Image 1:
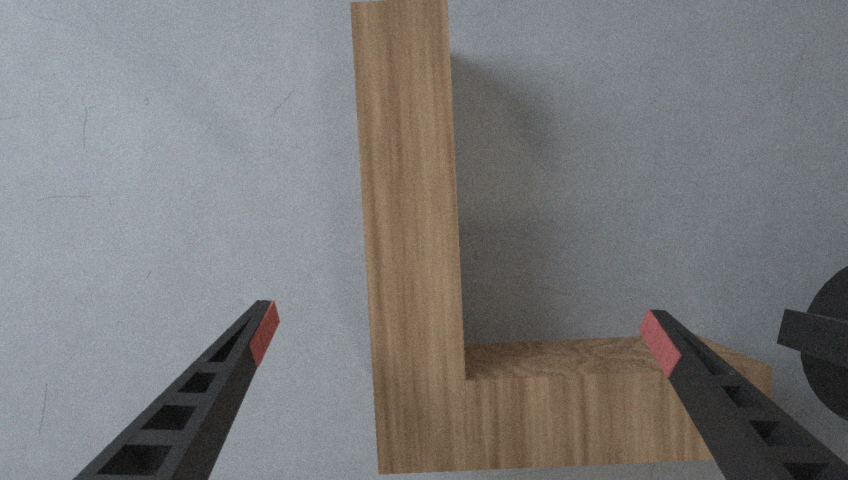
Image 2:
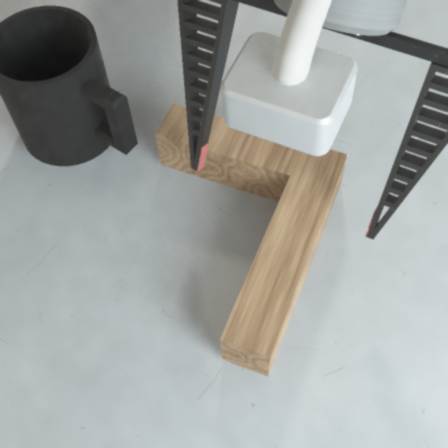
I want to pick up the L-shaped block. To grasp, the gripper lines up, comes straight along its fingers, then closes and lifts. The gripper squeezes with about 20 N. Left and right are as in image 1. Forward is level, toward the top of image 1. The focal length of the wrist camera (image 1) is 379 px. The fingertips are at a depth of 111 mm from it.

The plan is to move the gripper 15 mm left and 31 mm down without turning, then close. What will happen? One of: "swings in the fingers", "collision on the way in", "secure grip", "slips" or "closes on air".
collision on the way in

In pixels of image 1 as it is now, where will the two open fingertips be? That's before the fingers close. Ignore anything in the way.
(268, 291) and (554, 298)

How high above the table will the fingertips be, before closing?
6 mm

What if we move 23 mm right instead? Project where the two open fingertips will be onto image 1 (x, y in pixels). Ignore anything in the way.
(354, 311) and (720, 320)
